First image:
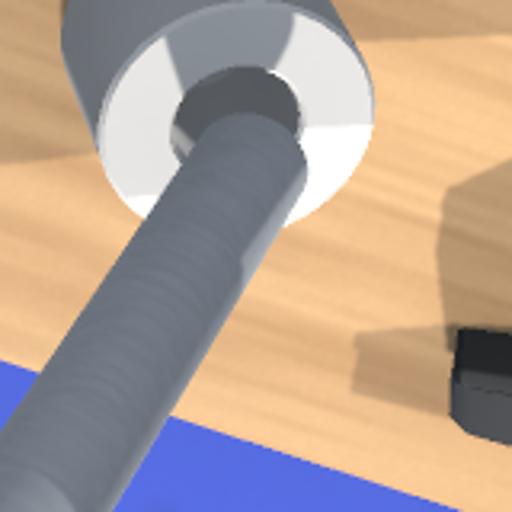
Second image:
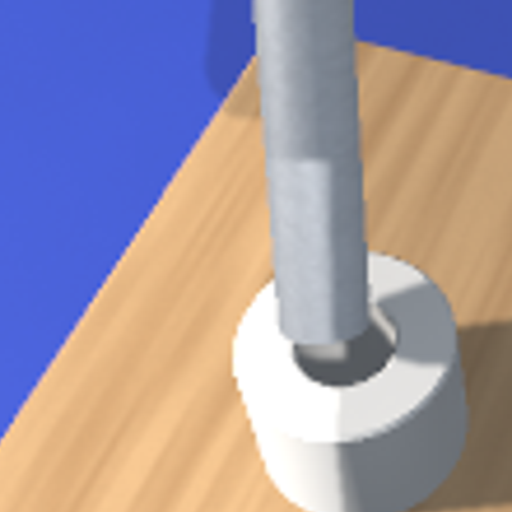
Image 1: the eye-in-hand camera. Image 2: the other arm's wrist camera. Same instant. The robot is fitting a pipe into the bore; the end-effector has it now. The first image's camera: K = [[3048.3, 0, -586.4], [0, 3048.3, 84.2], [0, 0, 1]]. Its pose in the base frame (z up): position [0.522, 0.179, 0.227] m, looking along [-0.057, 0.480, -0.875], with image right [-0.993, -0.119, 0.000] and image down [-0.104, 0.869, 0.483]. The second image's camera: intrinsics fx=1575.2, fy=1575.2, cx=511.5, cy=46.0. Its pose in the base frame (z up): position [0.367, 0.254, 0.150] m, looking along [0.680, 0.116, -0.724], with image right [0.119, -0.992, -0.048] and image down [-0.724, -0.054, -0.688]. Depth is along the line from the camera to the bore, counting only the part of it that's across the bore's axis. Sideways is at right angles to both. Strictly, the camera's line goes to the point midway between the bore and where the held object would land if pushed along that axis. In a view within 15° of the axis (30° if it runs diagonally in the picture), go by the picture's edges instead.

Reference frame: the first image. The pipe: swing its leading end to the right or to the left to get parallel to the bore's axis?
Left
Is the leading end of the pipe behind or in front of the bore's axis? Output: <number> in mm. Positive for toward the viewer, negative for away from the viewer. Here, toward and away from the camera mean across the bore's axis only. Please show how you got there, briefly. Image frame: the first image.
The first image: leading end at [251, 164], bore at [237, 125]
The second image: leading end at [324, 322], bore at [344, 339]
Let g be the gap along the axis, d the offset away from the first image's camera, and s the offset to the right in the first image
s ≈ -0.3 mm
In the first image it looks 3.1 mm out along the axis: 0.54 g + 0.84 d = 3.1
In the second image it looks 2.0 mm out along the axis: 0.56 g - 0.2 d - 0.8 s = 2.0
Solving: g = 3.6 mm, d = 1.4 mm
So: -1.4
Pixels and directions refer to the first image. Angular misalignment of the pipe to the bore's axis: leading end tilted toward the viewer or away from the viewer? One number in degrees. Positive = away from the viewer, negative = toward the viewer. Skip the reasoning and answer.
16
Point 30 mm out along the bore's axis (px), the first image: [342, 345]
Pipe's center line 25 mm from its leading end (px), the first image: [152, 319]
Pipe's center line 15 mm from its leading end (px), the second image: [314, 171]
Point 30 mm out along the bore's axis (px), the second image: [298, 132]
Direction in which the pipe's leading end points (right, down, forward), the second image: [0.02, 0.95, 0.30]
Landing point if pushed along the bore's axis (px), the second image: [329, 343]
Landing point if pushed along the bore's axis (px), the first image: [240, 141]
